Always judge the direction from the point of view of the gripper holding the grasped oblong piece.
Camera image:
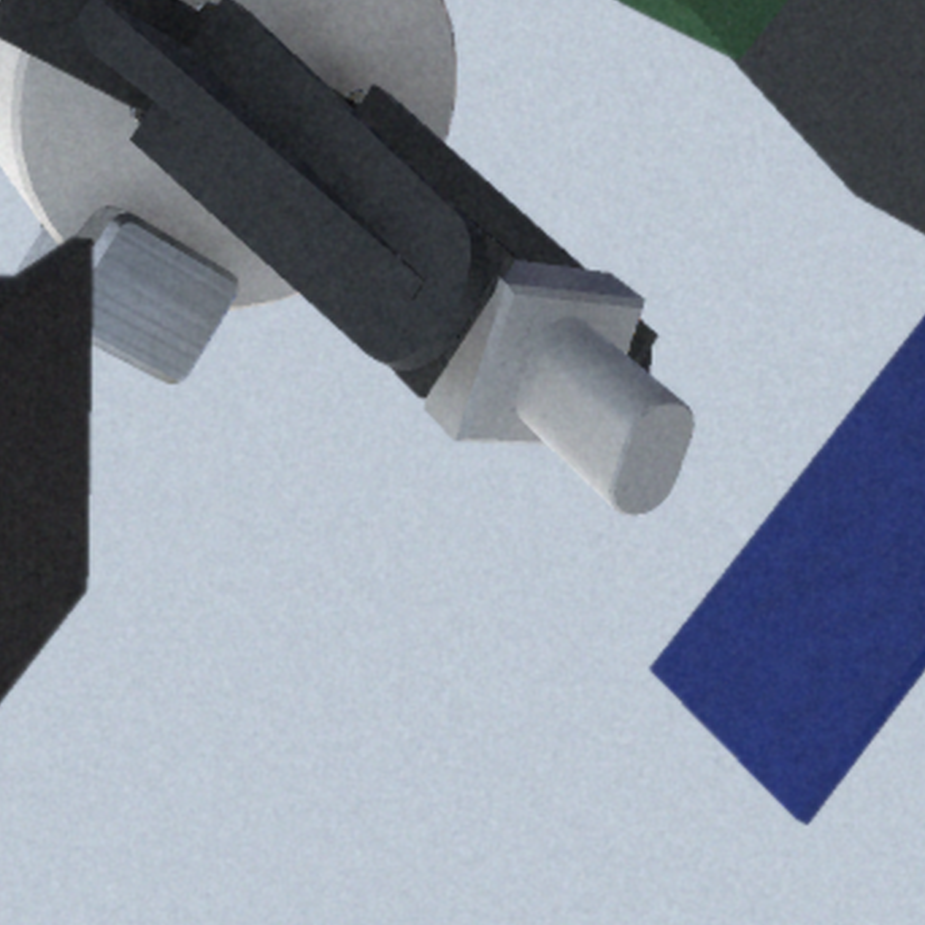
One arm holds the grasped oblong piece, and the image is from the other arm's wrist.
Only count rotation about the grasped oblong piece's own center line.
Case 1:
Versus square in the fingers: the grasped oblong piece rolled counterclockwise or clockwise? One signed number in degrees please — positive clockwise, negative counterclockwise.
18
